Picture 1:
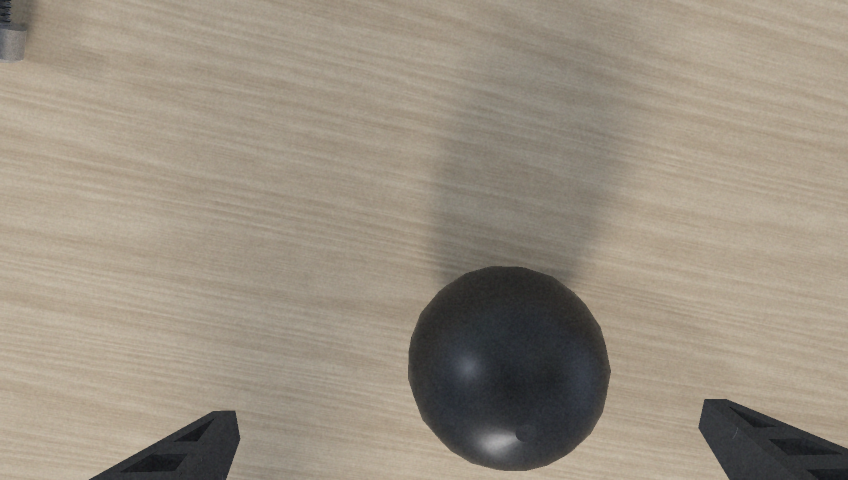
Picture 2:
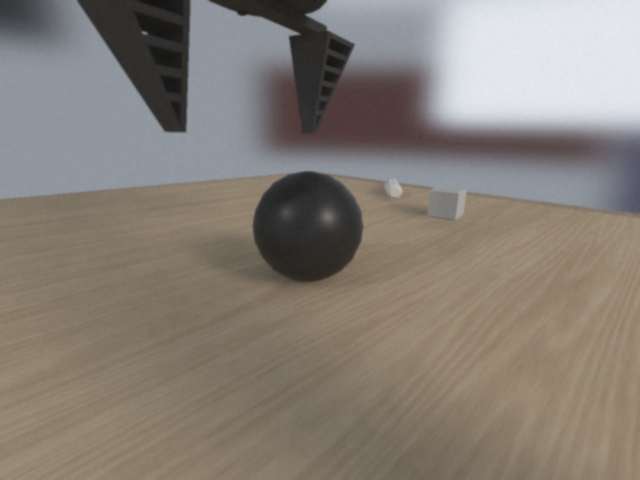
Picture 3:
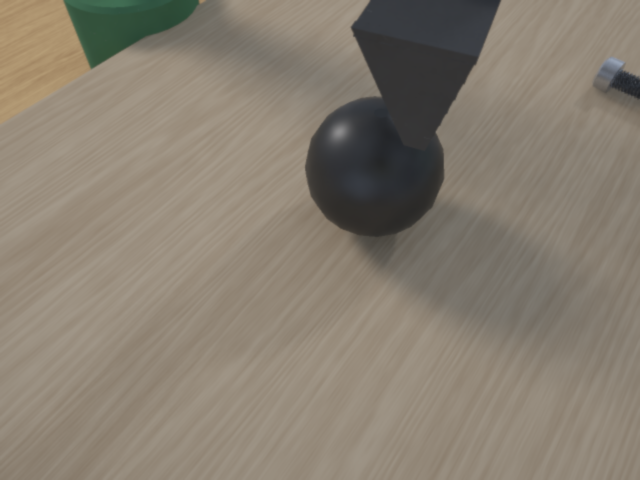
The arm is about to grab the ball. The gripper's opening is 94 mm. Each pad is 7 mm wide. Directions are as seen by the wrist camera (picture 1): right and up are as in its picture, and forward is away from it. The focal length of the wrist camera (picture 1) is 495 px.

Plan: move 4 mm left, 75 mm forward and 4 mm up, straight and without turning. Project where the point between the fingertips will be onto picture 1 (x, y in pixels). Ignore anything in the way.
[438, 331]

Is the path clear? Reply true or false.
false
